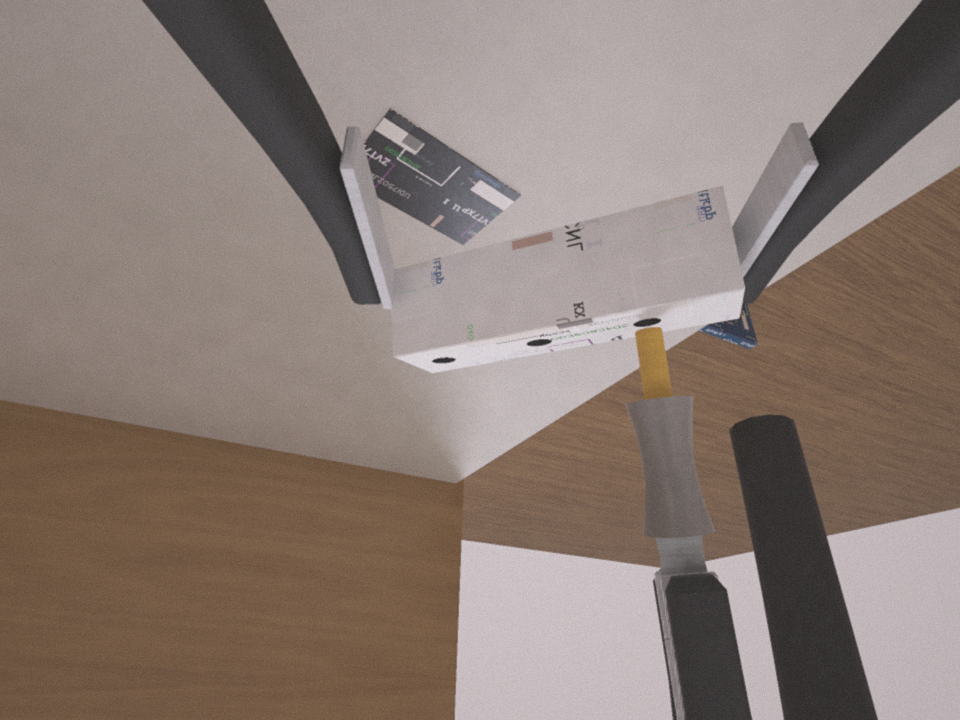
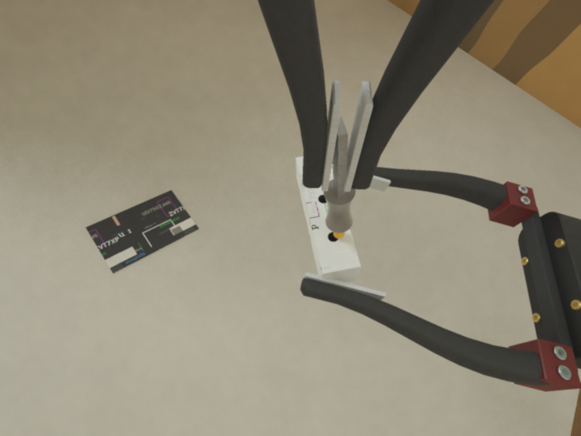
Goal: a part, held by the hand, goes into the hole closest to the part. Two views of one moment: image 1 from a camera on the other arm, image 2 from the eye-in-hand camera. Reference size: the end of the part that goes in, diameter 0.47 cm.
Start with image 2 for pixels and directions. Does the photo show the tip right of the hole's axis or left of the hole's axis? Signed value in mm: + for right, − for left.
2.3
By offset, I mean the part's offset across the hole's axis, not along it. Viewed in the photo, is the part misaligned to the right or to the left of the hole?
Right
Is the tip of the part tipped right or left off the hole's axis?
Right
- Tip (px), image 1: [648, 330]
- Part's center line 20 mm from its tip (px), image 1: [665, 442]
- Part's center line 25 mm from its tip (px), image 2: [339, 205]
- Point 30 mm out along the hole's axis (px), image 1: [675, 490]
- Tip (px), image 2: [338, 234]
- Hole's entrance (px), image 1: [647, 322]
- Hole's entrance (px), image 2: [333, 236]
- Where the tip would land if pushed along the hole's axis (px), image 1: [646, 318]
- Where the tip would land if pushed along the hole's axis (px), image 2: [338, 236]
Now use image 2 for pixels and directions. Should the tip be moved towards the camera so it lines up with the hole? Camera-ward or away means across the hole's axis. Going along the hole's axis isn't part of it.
Yes
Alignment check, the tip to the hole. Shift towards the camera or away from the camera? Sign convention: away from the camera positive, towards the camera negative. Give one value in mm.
-0.8
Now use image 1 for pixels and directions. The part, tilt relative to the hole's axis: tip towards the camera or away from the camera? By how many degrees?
4.0° towards
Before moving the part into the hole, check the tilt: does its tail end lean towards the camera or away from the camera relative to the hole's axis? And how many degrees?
4.0° away
